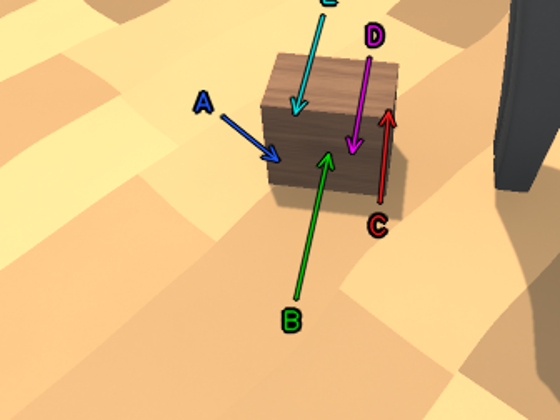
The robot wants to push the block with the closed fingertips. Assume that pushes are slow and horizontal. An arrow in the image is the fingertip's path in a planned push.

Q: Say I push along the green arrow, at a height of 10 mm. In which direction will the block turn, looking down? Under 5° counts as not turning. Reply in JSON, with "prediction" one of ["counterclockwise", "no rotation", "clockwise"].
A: {"prediction": "no rotation"}
